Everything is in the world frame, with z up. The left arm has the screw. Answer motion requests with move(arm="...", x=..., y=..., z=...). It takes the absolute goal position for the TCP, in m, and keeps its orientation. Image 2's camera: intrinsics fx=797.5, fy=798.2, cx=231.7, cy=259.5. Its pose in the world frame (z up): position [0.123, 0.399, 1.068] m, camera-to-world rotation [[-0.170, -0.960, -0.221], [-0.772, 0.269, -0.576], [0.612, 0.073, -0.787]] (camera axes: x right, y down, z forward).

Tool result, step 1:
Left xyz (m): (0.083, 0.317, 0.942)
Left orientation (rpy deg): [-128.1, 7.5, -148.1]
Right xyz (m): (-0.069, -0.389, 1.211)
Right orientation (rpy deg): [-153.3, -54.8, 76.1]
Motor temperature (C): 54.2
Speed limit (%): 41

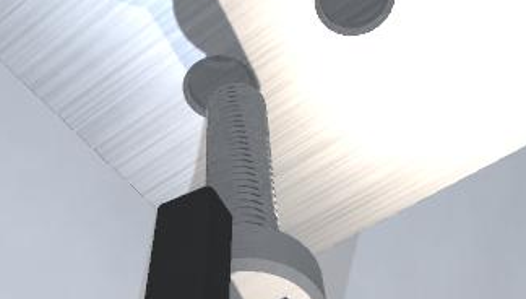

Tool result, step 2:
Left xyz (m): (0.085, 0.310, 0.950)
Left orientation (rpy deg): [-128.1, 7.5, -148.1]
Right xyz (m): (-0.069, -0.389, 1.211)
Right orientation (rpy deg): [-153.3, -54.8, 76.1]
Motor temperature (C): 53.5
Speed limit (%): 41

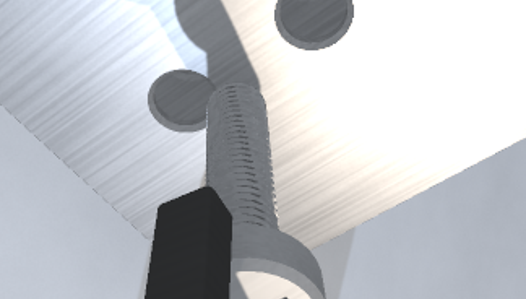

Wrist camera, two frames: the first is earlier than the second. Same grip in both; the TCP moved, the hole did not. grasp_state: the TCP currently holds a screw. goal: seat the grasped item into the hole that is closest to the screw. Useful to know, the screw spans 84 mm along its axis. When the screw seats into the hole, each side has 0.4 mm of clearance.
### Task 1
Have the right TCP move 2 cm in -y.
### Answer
move(arm="right", x=-0.069, y=-0.409, z=1.211)
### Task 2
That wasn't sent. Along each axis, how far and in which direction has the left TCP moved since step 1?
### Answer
(0.002, -0.007, 0.008)
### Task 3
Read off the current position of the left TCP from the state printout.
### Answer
(0.085, 0.310, 0.950)
